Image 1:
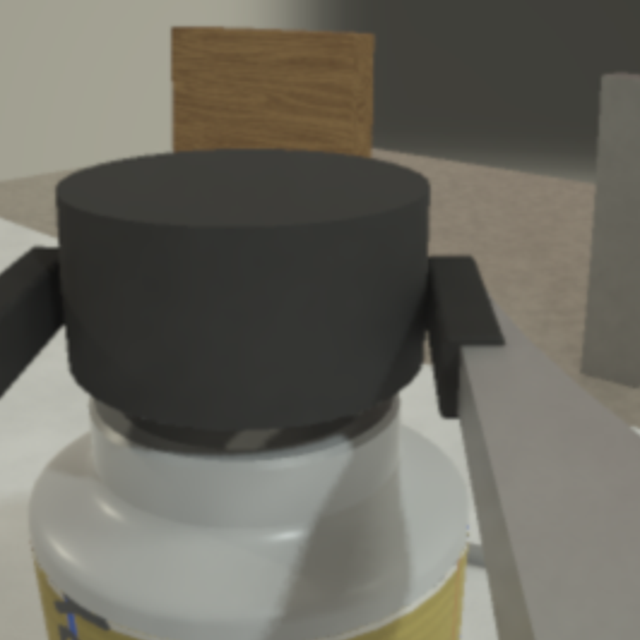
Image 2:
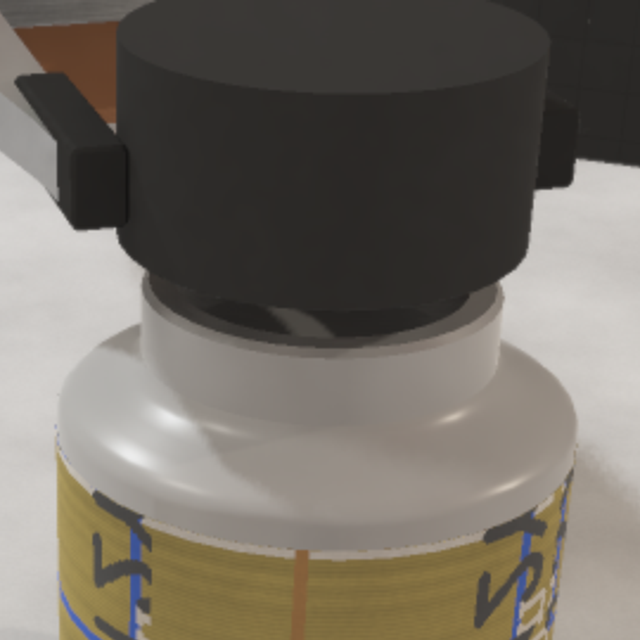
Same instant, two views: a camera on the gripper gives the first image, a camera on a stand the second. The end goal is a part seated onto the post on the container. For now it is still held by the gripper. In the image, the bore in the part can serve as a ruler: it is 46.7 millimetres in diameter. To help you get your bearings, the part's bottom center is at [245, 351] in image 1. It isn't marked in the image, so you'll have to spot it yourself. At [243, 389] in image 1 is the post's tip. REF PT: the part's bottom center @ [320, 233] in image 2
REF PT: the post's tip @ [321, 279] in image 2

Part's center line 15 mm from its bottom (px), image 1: [243, 249]
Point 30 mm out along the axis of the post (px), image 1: [239, 184]
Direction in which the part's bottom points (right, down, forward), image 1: [-0.02, 0.98, 0.21]
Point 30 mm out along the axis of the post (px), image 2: [335, 37]
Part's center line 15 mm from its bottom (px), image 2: [327, 113]
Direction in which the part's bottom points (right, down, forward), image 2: [0.00, 0.87, 0.49]
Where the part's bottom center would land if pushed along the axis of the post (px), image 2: [318, 279]
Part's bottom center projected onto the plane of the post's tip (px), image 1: [246, 389]
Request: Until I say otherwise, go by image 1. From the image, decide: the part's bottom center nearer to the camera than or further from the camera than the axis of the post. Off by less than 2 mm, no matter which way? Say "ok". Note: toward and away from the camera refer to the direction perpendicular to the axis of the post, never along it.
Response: ok
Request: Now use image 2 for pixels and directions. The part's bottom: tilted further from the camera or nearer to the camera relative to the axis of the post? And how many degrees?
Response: 0 deg
